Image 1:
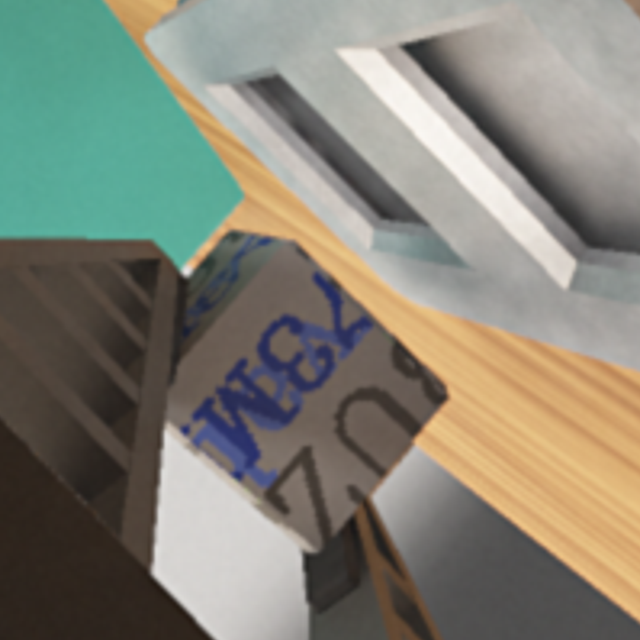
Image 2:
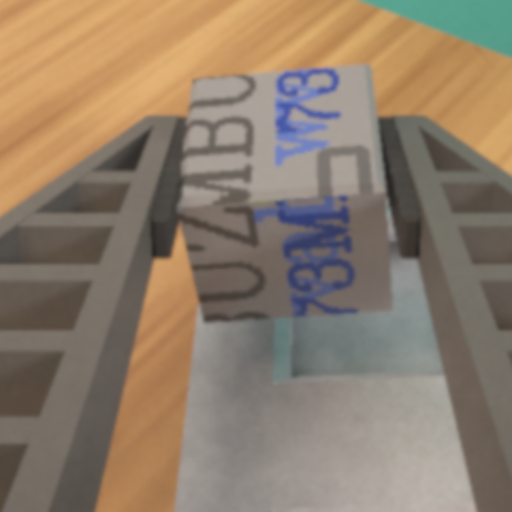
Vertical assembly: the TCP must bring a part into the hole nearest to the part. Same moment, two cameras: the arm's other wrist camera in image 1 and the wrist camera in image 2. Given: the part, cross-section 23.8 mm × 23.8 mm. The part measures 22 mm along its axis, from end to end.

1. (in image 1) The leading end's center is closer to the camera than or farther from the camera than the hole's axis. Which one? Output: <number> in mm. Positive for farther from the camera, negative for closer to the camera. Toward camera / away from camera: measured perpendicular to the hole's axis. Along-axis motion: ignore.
2.6
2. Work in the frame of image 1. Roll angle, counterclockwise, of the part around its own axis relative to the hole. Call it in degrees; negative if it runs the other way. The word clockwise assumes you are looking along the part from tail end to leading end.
1
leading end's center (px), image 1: [336, 302]
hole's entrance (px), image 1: [328, 170]
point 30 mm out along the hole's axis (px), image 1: [144, 381]
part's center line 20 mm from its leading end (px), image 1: [216, 441]
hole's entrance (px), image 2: [377, 291]
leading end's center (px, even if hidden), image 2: [297, 250]
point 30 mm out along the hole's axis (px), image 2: [365, 129]
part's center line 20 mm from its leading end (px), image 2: [281, 139]
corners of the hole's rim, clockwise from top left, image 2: [291, 232], [455, 222], [478, 361], [288, 369]
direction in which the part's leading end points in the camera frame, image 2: [0.10, 0.80, 0.59]
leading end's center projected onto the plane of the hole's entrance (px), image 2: [304, 298]
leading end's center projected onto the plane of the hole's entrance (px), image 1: [394, 235]
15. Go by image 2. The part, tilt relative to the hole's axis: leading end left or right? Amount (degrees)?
0°
